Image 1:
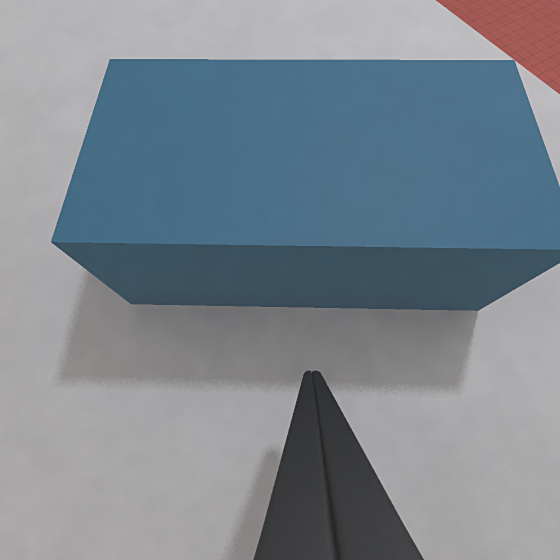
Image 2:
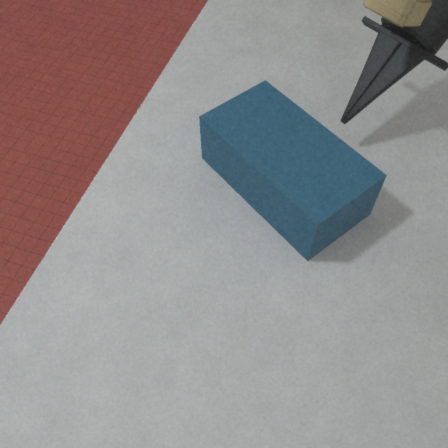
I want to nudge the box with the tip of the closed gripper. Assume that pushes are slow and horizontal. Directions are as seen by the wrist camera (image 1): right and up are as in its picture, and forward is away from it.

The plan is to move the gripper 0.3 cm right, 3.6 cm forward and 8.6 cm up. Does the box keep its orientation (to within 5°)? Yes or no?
Yes

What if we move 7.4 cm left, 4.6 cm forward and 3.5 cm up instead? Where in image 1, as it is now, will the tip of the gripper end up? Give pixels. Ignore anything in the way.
[152, 278]

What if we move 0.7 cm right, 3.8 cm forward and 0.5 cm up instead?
[318, 342]

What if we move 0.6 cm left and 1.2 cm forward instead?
[292, 367]

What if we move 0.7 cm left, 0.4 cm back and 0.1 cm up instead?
[293, 376]

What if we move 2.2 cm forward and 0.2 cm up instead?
[306, 355]

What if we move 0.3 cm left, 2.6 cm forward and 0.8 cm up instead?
[299, 339]
